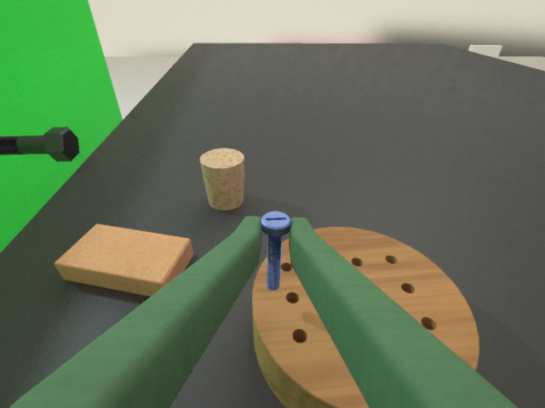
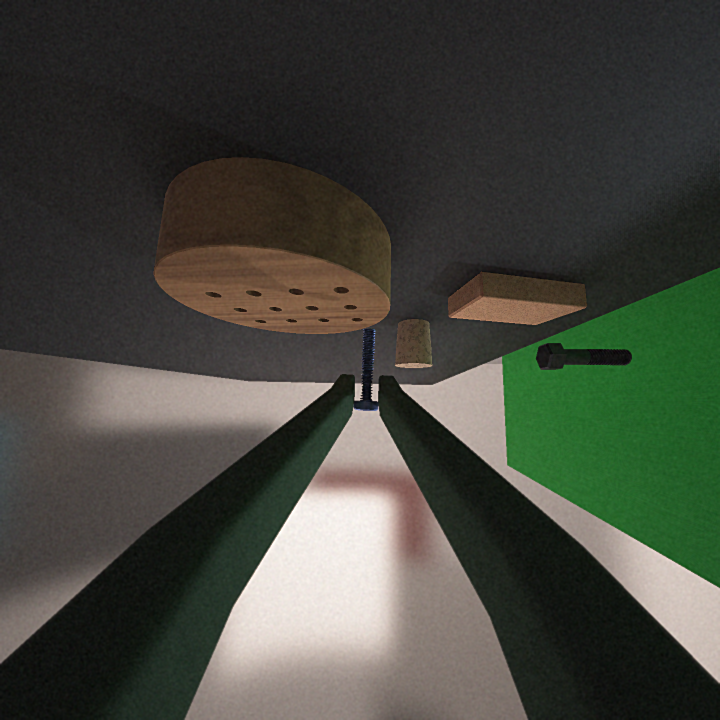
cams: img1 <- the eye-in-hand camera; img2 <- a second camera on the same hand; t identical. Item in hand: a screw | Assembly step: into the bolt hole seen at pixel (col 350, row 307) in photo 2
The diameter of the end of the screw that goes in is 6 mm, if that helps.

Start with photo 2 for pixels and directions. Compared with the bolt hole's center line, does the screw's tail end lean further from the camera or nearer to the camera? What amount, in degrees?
3° further
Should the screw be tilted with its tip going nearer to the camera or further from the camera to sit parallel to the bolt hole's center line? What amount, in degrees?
3° further
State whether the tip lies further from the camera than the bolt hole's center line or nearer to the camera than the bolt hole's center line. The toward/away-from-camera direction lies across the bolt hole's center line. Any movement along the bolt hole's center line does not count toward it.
Nearer
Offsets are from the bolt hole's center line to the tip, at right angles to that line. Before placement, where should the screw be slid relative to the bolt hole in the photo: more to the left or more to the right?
It should be slid more to the left.
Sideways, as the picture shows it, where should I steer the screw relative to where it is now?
Further left
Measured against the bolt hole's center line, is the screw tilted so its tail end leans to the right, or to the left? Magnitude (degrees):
1° left
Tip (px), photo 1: [273, 285]
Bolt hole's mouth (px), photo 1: [292, 297]
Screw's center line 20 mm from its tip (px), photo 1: [274, 252]
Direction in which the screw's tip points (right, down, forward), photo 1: [-0.03, 0.84, 0.55]
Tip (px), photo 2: [369, 329]
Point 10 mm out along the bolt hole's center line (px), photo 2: [349, 327]
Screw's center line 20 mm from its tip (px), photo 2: [367, 371]
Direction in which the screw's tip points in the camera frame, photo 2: [0.04, -0.99, 0.09]
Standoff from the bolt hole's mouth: 12 mm
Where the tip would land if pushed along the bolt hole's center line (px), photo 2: [369, 305]
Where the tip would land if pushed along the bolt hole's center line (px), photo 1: [272, 301]
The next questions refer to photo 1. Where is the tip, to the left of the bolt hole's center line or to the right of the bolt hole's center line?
Left
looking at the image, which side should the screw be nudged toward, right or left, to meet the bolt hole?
right
